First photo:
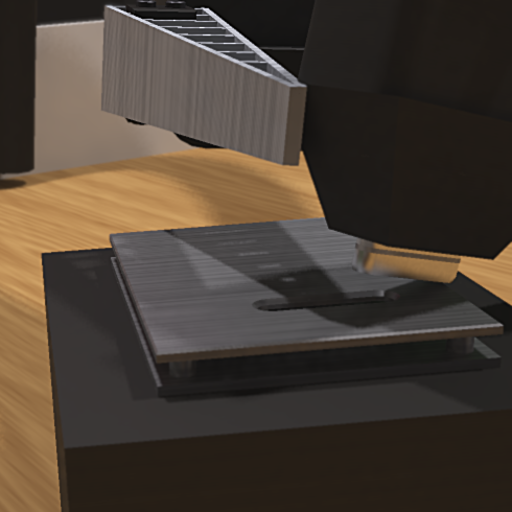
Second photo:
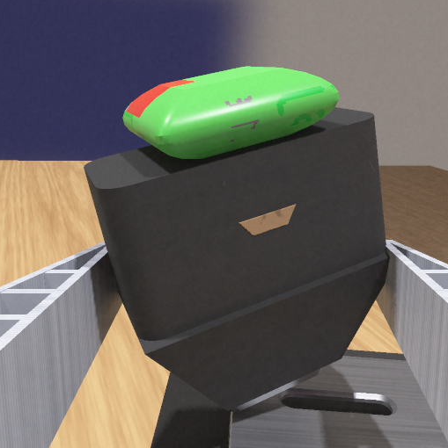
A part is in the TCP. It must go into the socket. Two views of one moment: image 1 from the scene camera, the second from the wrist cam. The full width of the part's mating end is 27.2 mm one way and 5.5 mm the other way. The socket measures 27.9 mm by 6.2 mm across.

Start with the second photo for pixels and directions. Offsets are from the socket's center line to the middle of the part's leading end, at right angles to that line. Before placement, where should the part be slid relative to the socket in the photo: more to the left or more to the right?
It should be slid more to the right.
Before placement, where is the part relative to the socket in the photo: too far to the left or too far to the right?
It's too far to the left.
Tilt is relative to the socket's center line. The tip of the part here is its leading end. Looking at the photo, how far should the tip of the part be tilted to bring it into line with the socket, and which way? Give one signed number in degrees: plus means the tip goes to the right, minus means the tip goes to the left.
-13°
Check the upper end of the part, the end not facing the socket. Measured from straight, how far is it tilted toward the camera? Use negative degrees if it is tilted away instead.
8°
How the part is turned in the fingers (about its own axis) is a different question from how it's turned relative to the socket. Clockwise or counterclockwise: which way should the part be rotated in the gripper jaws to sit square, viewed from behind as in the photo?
Clockwise
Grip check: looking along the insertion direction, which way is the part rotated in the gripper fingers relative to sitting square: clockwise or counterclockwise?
Counterclockwise
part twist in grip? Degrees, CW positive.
-24°
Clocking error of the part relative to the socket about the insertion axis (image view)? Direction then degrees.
CCW 24 deg
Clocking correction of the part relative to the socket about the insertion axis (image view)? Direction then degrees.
CW 24 deg
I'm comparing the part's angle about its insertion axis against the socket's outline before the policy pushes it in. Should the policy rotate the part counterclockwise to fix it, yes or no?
No.
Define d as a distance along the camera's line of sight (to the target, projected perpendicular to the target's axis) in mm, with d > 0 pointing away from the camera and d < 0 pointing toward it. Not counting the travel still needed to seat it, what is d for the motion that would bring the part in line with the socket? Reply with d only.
3.9
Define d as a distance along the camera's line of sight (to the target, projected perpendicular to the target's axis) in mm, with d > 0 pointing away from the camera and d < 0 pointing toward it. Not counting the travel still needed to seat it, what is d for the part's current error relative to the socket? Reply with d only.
-3.9
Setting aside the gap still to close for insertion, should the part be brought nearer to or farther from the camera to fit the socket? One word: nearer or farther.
farther
